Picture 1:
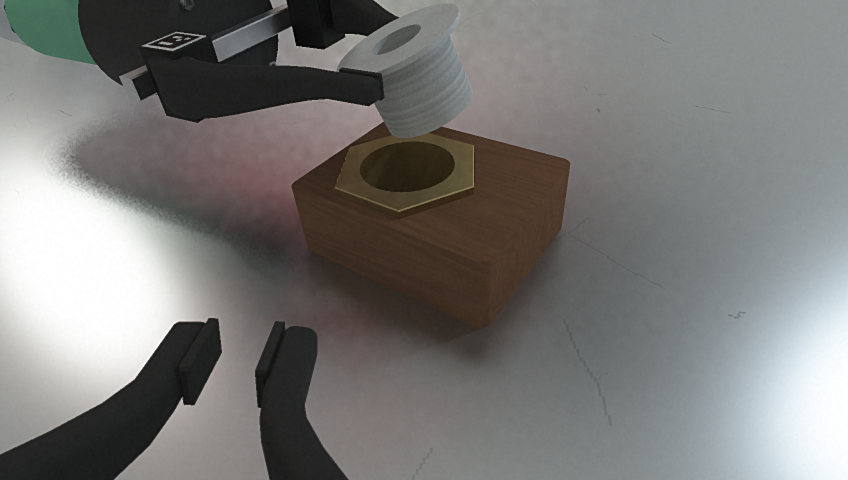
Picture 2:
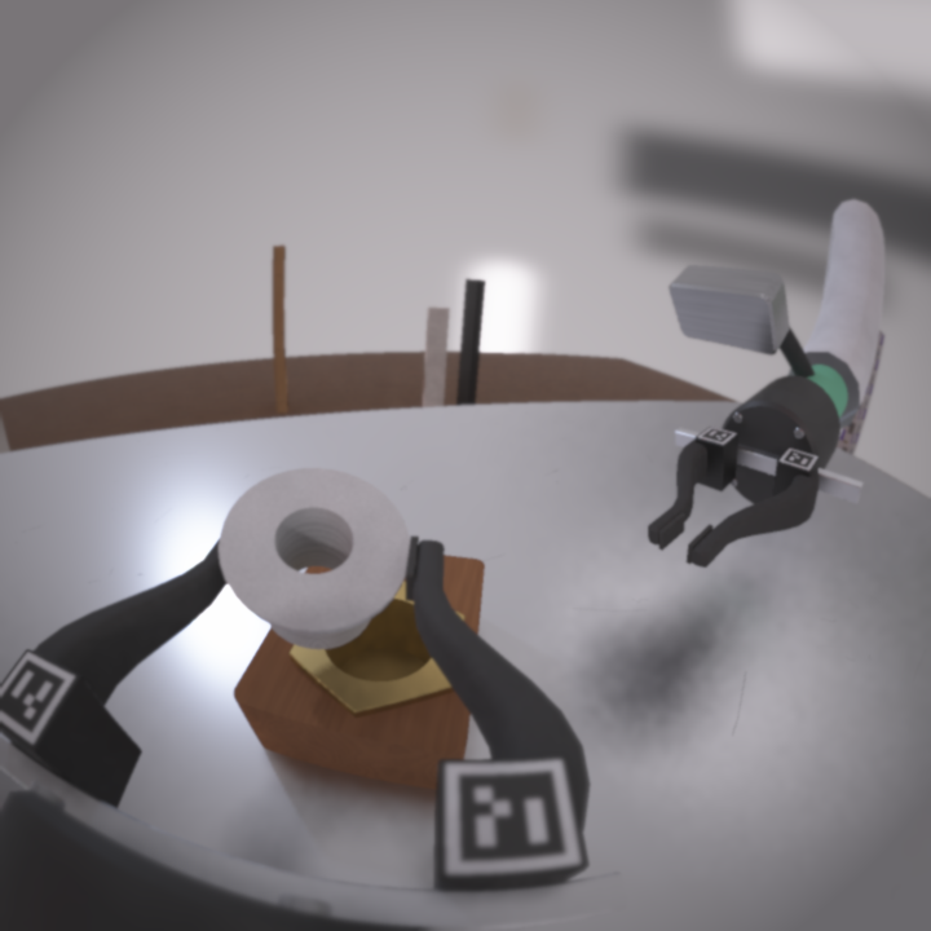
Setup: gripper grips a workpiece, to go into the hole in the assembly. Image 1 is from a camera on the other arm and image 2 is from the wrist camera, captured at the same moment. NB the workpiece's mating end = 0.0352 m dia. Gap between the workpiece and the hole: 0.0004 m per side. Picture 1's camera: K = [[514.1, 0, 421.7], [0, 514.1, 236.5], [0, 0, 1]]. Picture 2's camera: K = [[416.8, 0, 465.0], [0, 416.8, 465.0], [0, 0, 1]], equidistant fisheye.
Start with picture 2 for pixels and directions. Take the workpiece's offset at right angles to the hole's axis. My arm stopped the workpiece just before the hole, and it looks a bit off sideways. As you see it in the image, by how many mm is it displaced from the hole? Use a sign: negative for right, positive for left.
+17.3 mm
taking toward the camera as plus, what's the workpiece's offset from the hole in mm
-6.3 mm
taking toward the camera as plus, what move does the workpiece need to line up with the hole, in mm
+6.3 mm
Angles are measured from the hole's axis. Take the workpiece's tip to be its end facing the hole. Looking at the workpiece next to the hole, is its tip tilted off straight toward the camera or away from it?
Its tip is tilted off away from the camera.
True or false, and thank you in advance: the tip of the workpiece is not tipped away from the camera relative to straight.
False
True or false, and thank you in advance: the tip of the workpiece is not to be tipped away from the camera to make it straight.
True
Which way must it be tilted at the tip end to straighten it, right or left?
right
